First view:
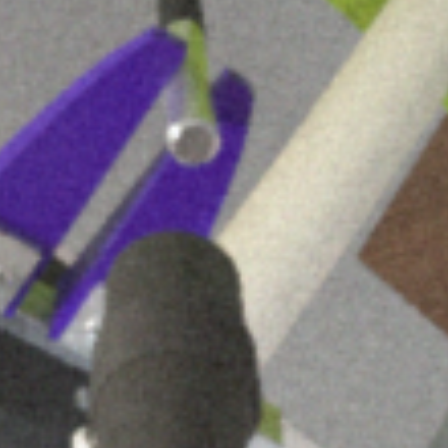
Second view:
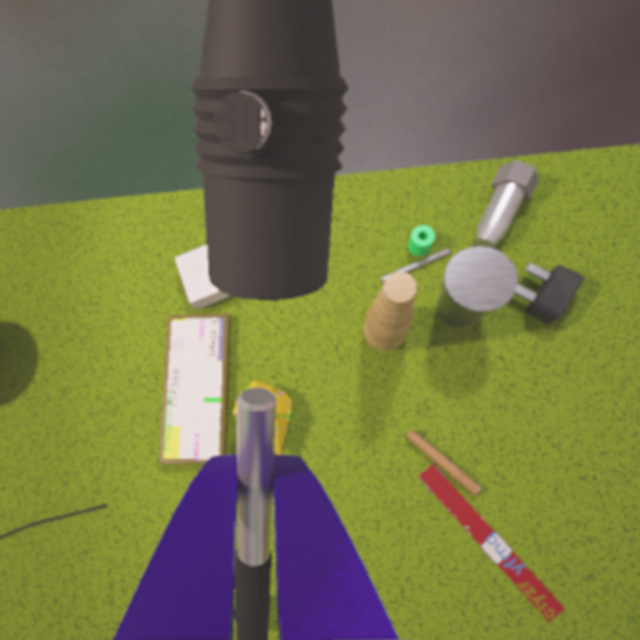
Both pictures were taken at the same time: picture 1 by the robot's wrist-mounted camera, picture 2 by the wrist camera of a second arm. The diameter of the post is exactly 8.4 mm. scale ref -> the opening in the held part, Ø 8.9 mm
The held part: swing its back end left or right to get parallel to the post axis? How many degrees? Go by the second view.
1° right

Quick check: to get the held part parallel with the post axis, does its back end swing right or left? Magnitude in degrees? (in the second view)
1° right

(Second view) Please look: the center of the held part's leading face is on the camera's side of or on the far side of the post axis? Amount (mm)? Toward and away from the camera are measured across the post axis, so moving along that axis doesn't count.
10 mm to the camera's side

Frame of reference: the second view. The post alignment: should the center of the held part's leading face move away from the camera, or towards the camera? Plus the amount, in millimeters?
10 mm away
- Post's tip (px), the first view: [193, 144]
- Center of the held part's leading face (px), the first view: [173, 288]
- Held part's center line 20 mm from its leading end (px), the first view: [174, 372]
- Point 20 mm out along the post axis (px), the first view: [200, 202]
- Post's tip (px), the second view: [257, 395]
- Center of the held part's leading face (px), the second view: [267, 277]
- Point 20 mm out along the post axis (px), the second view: [258, 309]
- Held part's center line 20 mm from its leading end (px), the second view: [269, 146]
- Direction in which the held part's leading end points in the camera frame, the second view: [0.00, 0.88, 0.48]
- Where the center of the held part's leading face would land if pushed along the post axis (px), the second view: [263, 423]
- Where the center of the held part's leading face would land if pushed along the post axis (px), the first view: [168, 191]

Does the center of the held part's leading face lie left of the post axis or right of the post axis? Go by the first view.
Left

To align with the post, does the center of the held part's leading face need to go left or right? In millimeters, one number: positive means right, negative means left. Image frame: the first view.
5

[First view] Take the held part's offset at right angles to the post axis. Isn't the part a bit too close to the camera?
No

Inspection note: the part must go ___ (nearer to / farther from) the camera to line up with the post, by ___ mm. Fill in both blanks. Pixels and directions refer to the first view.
Nearer to, 8 mm
